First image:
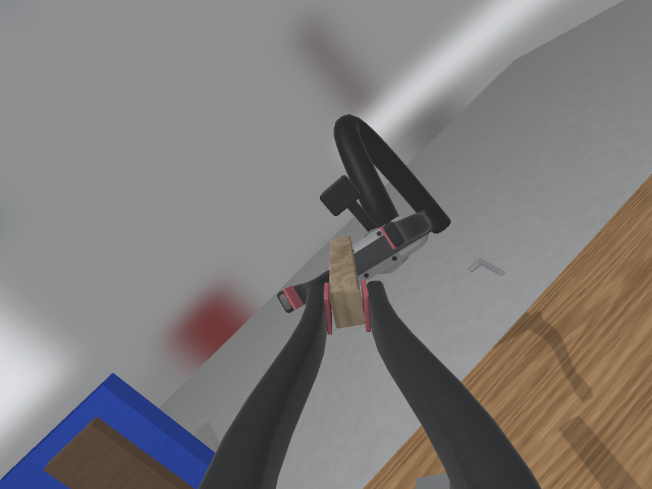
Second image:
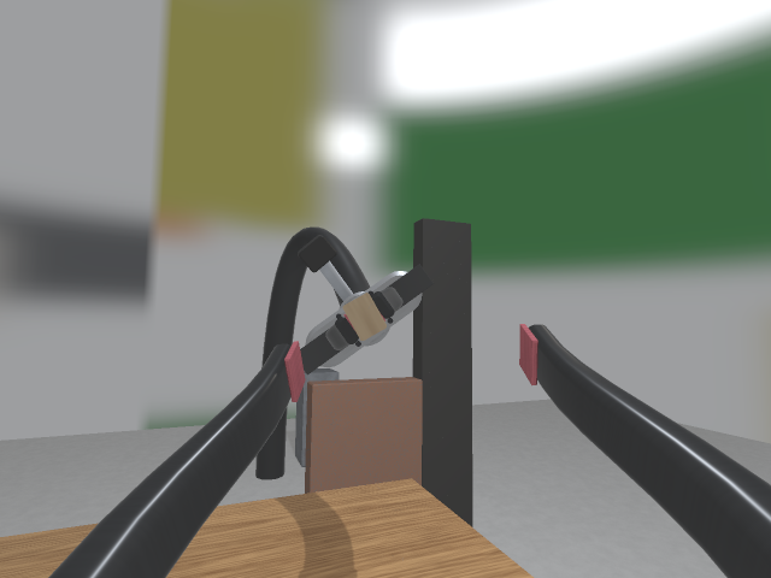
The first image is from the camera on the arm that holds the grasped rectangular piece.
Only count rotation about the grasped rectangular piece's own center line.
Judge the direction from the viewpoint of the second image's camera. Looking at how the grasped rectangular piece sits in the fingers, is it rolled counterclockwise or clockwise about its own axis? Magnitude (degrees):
6 deg clockwise
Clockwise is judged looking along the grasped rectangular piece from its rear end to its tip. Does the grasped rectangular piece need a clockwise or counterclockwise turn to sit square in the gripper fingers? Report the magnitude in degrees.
6 deg clockwise
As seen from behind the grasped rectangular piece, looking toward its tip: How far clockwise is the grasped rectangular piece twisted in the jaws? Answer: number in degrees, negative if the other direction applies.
-6
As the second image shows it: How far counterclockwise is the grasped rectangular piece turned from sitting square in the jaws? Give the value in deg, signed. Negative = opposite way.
-6
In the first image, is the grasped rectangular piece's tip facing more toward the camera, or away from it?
away
